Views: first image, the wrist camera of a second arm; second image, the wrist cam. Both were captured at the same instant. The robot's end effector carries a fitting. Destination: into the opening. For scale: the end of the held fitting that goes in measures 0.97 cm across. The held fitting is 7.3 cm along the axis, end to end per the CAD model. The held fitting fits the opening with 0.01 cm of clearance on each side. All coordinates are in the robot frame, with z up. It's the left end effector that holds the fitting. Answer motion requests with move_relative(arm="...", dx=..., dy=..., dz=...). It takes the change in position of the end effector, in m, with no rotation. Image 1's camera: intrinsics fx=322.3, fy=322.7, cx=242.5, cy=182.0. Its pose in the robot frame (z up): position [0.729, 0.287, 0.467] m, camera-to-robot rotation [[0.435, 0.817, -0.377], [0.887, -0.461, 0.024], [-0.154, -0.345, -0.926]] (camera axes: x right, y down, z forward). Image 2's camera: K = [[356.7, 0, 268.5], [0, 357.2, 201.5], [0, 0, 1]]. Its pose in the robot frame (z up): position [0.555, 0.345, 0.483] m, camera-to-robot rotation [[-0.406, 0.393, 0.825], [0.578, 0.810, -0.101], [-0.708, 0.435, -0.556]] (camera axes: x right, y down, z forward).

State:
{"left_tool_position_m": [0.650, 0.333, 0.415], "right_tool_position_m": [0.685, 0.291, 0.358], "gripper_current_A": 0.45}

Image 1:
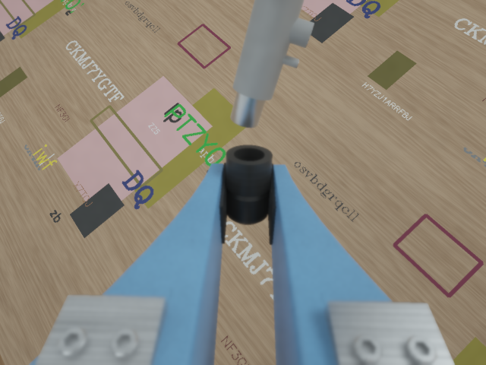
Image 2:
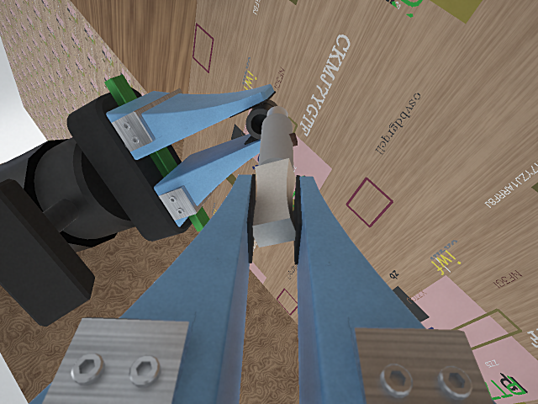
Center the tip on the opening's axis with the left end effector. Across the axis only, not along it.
move_relative(arm="left", dx=0.008, dy=-0.001, dz=0.006)
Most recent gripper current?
0.45 A
